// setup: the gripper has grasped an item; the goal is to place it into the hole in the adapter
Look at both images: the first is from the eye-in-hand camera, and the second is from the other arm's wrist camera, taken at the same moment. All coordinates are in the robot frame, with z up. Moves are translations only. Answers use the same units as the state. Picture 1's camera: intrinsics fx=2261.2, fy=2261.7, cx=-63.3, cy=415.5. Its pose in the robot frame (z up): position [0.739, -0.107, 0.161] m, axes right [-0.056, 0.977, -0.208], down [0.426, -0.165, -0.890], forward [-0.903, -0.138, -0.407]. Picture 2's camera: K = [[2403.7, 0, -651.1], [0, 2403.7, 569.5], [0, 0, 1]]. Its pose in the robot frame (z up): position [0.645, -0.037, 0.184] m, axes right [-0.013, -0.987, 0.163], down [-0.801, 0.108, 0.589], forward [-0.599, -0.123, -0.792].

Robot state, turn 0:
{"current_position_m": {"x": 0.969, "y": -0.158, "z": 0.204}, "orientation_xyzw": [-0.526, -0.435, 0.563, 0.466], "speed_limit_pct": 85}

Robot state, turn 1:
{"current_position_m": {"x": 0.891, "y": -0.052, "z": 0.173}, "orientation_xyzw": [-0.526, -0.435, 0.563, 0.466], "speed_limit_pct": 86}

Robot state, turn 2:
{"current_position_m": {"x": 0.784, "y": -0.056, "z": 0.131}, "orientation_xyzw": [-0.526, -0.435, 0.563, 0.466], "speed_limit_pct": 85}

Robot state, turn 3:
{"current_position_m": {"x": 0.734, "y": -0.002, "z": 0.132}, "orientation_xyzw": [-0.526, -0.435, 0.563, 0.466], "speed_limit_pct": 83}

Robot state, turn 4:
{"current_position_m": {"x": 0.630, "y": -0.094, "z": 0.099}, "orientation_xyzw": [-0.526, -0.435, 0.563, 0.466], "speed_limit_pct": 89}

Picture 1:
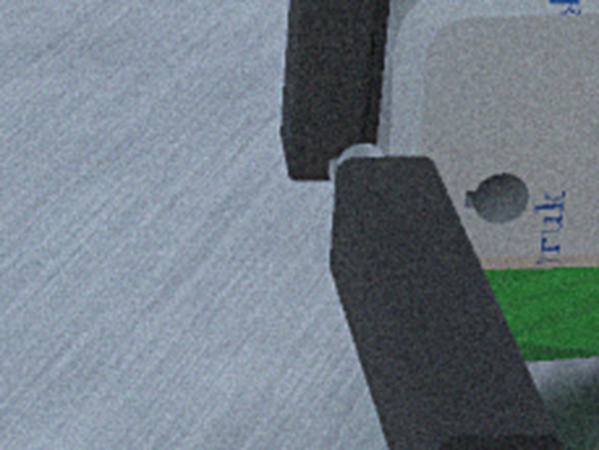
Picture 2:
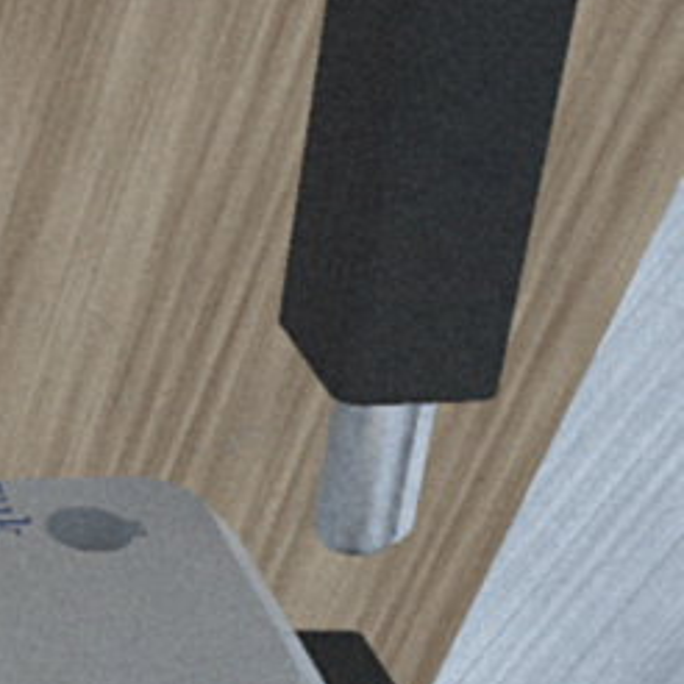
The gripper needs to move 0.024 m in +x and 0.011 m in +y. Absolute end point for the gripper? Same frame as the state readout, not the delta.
{"x": 0.654, "y": -0.083, "z": 0.099}
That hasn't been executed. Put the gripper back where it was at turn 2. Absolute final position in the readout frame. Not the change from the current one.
{"x": 0.784, "y": -0.056, "z": 0.131}
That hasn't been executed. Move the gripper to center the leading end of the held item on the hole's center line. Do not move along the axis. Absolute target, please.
{"x": 0.630, "y": -0.084, "z": 0.093}
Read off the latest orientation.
[-0.526, -0.435, 0.563, 0.466]
